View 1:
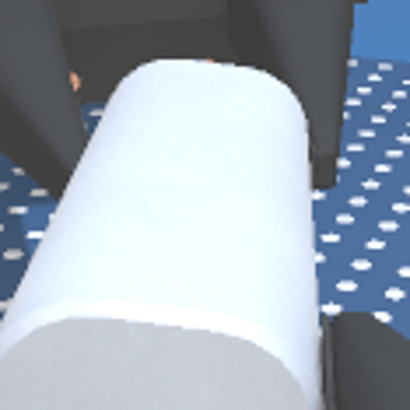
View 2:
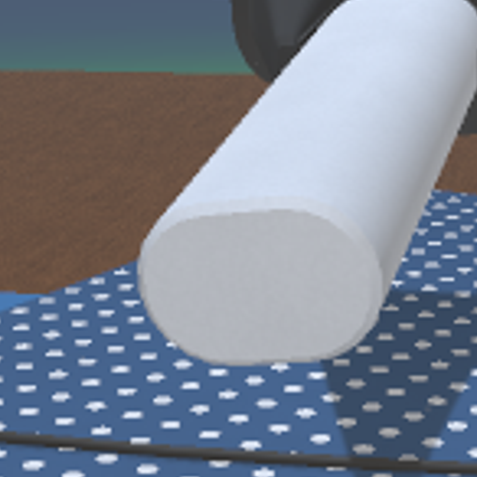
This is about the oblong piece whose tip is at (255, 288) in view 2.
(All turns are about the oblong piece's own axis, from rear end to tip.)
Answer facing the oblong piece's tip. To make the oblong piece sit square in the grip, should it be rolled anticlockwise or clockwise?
clockwise
